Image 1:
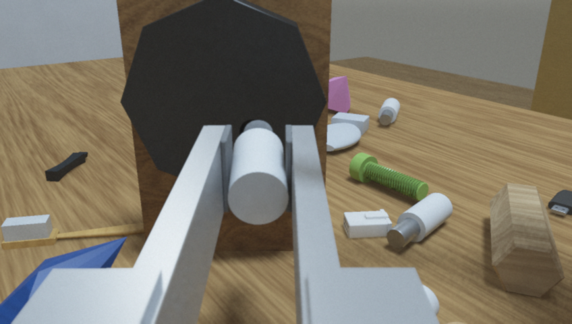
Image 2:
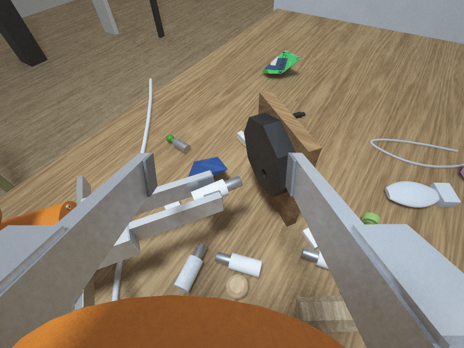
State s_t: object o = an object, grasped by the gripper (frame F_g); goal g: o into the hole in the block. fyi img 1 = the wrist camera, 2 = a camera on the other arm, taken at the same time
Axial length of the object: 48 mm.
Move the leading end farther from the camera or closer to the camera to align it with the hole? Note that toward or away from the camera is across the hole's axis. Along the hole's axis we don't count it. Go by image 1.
farther

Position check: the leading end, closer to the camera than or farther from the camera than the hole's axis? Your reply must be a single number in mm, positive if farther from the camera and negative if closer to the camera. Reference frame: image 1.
-9
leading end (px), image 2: (240, 180)

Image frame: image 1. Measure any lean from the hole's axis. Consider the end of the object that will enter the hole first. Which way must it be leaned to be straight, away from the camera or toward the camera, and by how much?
Away from the camera, 3.1°

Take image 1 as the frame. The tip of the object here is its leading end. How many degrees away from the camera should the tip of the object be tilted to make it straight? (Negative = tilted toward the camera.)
3.1°
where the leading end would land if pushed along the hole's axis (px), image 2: (266, 171)
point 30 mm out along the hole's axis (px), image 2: (237, 183)
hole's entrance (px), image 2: (264, 174)
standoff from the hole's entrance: 28 mm
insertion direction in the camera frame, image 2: [0.93, -0.30, 0.22]
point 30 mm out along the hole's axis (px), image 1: (248, 157)

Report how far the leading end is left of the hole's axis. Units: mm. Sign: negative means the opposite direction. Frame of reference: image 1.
-2

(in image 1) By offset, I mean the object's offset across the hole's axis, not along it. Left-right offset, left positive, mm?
-2 mm
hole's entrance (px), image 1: (252, 132)
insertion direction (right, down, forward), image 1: [-0.01, -0.37, 0.93]

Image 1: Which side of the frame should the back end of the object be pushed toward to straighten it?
Left

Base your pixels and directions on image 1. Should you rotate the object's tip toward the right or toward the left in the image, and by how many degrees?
Toward the right, 3.1°
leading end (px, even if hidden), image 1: (258, 133)
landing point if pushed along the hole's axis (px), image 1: (261, 112)
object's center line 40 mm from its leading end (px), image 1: (258, 185)
